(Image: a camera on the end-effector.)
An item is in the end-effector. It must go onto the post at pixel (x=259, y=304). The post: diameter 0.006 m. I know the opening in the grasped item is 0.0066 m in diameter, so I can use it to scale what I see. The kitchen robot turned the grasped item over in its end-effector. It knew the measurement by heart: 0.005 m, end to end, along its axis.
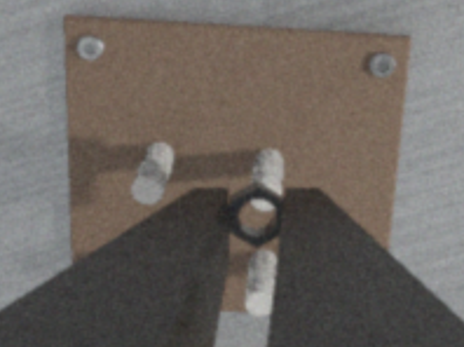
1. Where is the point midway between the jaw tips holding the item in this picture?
[257, 222]
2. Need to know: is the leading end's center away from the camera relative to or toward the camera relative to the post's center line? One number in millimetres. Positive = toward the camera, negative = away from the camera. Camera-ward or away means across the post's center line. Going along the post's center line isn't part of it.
27.1
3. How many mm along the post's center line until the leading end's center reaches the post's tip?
10.8 mm
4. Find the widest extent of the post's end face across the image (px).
29
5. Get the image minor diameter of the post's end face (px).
24
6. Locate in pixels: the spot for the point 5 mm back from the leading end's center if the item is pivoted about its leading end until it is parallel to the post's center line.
[254, 224]
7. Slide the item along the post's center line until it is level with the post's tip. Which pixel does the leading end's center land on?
[258, 183]
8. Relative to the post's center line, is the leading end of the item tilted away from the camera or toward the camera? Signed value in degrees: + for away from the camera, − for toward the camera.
14.1
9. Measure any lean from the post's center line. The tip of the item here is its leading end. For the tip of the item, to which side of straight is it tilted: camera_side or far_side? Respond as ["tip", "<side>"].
["tip", "far_side"]
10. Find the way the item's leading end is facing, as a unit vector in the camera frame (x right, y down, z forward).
[-0.14, -0.13, 0.98]
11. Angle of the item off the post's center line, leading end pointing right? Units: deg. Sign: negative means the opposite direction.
-6.0
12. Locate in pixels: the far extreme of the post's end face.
[258, 316]
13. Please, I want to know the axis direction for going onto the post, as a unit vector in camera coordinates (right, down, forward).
[-0.01, -0.35, 0.94]
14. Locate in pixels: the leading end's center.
[255, 210]
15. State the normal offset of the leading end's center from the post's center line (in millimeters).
27.2
